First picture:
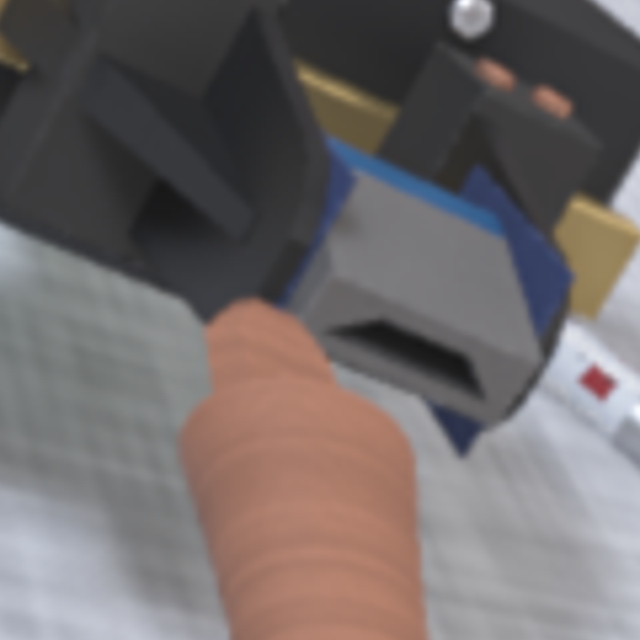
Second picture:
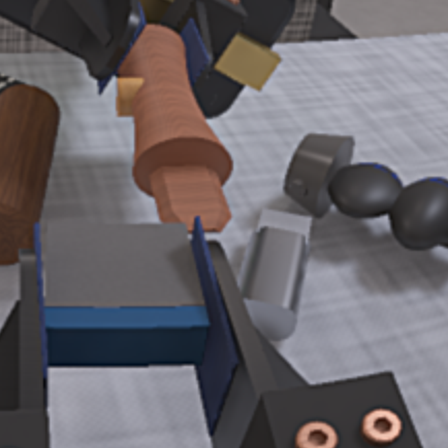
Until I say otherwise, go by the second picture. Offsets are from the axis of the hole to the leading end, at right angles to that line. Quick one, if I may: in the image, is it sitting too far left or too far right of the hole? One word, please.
right
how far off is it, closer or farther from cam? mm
farther, 3.7 mm
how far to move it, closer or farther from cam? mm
closer, 3.7 mm
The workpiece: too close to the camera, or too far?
Too far
